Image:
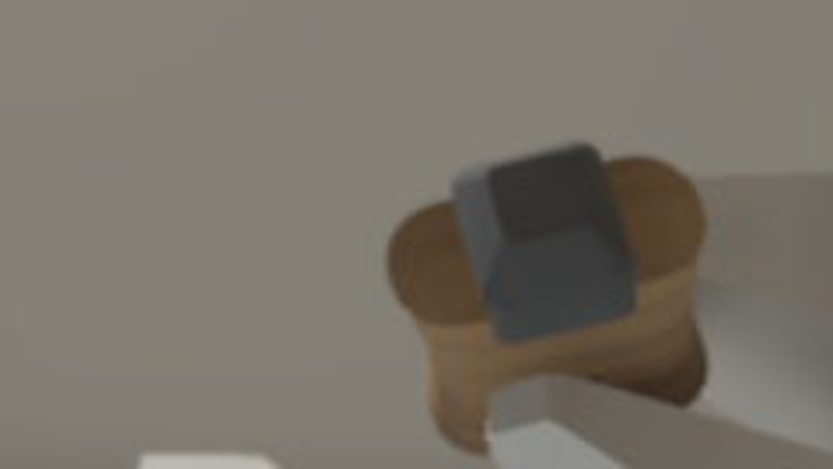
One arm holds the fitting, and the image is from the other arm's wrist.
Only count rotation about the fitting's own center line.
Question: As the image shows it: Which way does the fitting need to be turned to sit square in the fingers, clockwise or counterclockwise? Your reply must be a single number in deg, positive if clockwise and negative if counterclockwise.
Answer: 13

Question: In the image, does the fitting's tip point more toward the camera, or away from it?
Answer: toward

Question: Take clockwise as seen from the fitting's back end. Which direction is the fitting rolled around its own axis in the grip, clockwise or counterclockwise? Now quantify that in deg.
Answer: 13° clockwise
